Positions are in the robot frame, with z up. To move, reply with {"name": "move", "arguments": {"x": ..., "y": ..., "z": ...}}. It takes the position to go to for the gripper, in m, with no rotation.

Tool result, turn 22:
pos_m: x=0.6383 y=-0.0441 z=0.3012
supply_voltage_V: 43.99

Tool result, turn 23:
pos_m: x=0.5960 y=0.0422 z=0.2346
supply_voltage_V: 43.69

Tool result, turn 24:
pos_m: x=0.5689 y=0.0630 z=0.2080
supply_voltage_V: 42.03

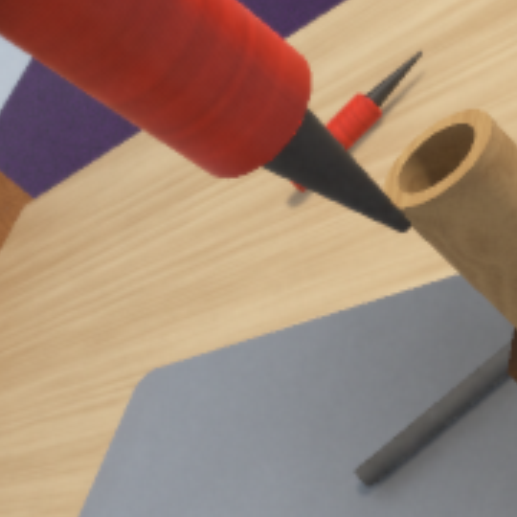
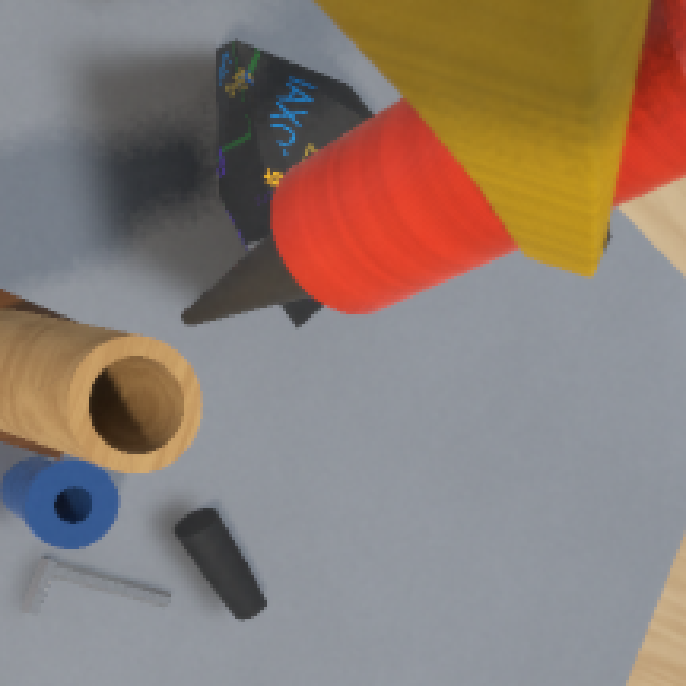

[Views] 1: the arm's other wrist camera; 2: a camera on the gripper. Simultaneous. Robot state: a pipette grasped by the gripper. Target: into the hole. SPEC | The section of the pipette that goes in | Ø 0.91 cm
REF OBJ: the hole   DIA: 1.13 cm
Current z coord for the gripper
0.2080 m
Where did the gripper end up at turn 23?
x=0.5960 y=0.0422 z=0.2346
